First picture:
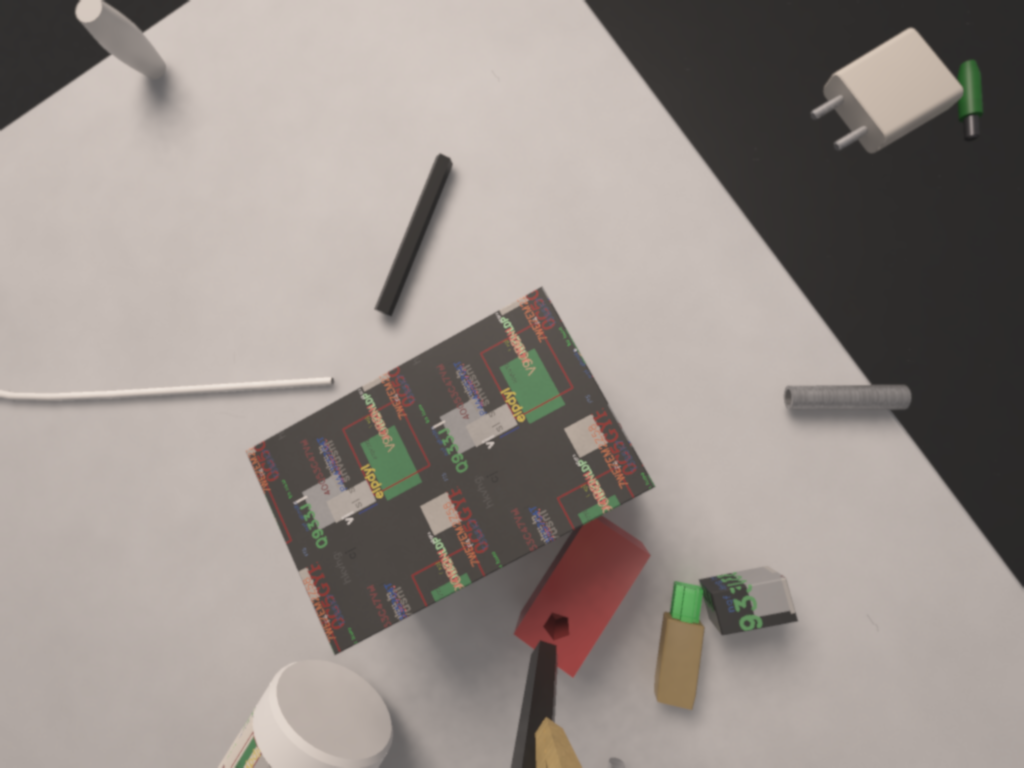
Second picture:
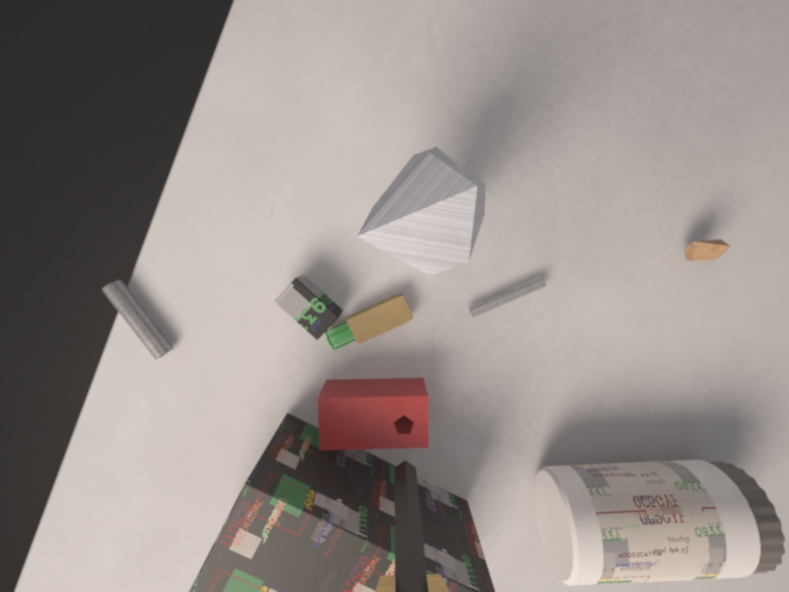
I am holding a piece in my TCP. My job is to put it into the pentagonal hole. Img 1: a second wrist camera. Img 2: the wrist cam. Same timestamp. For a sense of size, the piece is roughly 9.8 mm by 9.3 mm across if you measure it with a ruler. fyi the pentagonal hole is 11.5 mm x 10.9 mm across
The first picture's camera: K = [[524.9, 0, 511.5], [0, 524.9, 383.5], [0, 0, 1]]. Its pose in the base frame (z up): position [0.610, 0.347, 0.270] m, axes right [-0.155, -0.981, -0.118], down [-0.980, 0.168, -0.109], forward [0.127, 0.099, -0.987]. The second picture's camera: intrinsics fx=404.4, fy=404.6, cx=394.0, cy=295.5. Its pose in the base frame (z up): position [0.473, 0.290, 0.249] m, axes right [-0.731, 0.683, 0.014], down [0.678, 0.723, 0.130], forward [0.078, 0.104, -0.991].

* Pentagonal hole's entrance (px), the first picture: (557, 626)
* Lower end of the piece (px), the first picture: (545, 654)
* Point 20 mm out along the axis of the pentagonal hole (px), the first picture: (555, 644)
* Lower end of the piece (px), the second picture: (405, 470)
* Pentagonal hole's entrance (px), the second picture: (403, 425)
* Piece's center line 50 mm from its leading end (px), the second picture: (409, 552)
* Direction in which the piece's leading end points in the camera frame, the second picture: [0.00, -0.12, 0.99]
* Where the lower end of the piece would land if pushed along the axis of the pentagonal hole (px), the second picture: (402, 432)
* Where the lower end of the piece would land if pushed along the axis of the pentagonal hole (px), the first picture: (550, 618)
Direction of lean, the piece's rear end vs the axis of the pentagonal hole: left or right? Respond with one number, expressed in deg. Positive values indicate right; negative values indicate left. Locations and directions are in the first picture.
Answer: +1
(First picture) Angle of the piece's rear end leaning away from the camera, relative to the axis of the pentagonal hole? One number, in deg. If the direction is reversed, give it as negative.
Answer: 0
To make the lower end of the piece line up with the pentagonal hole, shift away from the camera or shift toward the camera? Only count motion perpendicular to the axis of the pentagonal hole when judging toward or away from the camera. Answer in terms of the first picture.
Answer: Away
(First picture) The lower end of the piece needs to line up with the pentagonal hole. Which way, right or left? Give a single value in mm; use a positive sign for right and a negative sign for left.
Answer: +3.2
